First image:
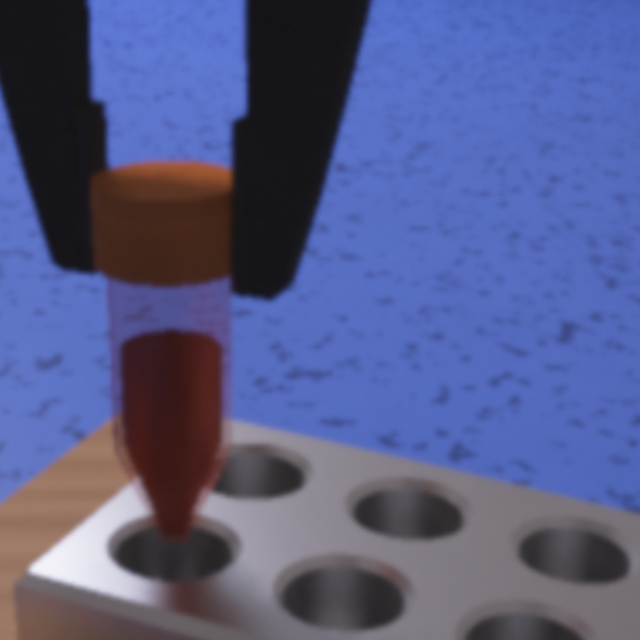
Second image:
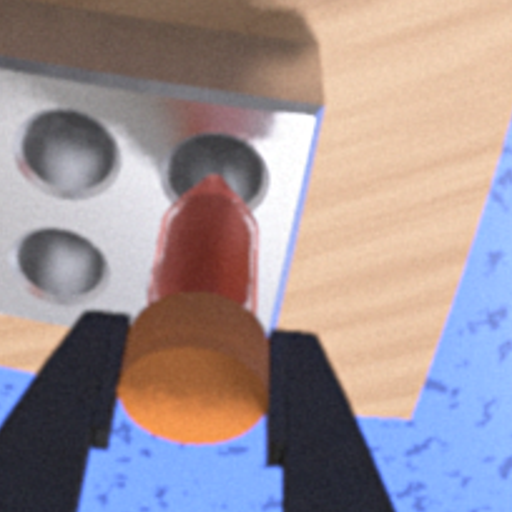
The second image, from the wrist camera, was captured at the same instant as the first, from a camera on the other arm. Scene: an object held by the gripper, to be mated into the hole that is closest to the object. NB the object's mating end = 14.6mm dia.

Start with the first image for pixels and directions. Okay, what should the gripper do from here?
It's lined up and straight, so guide it straight in.
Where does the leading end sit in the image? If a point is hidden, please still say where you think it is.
(174, 536)
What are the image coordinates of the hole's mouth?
(173, 545)
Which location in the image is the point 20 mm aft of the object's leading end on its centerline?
(171, 394)
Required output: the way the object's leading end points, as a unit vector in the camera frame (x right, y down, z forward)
[0.04, 0.85, 0.53]
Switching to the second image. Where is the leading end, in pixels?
(214, 183)
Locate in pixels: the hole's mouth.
(215, 179)
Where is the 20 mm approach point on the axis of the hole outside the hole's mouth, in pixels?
(207, 255)
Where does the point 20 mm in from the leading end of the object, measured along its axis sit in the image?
(206, 261)
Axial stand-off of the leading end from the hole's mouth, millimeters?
1 mm
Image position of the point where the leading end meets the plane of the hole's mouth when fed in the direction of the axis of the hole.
(214, 179)
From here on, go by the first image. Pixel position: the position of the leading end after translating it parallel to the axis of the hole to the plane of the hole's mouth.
(174, 545)
